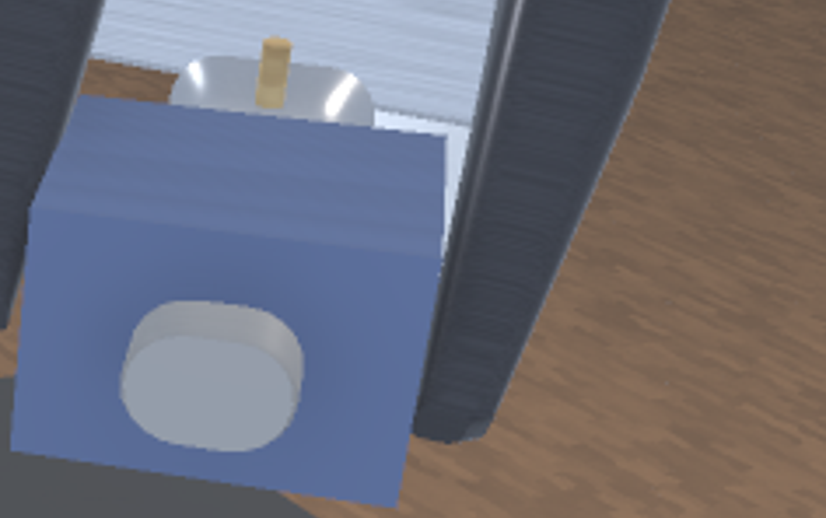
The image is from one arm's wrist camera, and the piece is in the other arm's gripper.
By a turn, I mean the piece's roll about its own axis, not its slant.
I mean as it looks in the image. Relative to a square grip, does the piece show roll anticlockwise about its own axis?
Yes
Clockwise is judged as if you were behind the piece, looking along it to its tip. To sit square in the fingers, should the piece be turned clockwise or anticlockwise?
Anticlockwise
